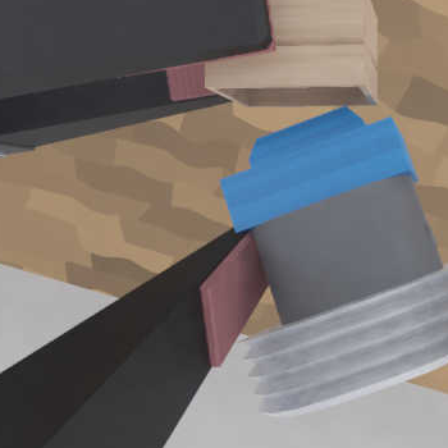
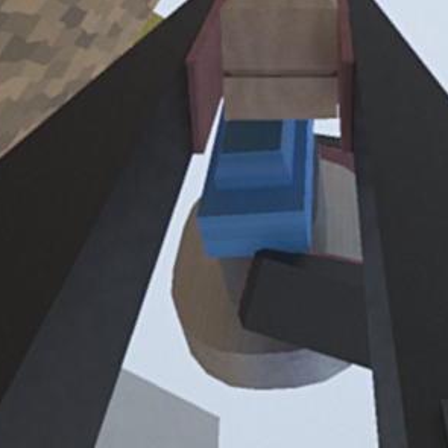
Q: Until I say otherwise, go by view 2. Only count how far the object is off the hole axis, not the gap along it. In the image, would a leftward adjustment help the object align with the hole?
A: No
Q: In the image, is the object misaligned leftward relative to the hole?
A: Yes
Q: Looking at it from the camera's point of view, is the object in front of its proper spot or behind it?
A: behind
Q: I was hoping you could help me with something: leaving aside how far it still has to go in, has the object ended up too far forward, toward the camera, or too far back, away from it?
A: back
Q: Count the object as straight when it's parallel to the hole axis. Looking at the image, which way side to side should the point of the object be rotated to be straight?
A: Right
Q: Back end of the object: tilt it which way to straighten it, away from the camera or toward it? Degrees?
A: Toward the camera, 19°
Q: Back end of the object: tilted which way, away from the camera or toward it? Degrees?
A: Away from the camera, 19°
